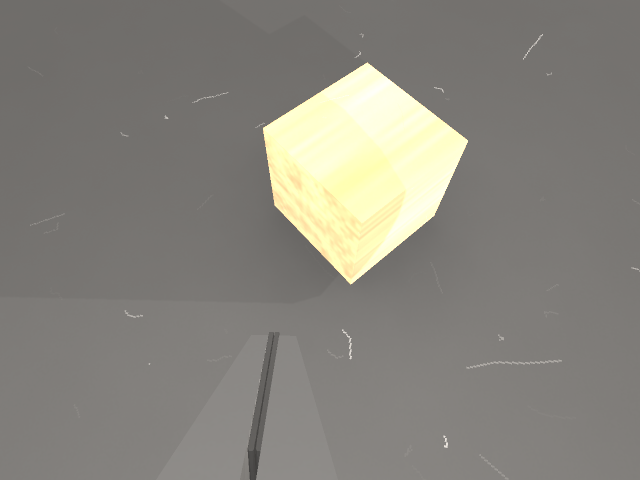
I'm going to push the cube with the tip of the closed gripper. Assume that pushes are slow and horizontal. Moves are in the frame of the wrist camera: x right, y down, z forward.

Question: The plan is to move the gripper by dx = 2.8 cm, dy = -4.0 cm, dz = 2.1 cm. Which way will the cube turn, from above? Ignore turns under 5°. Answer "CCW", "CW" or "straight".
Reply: CCW

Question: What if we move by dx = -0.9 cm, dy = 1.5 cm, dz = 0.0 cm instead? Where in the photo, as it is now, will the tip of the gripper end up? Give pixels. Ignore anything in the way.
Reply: (234, 420)
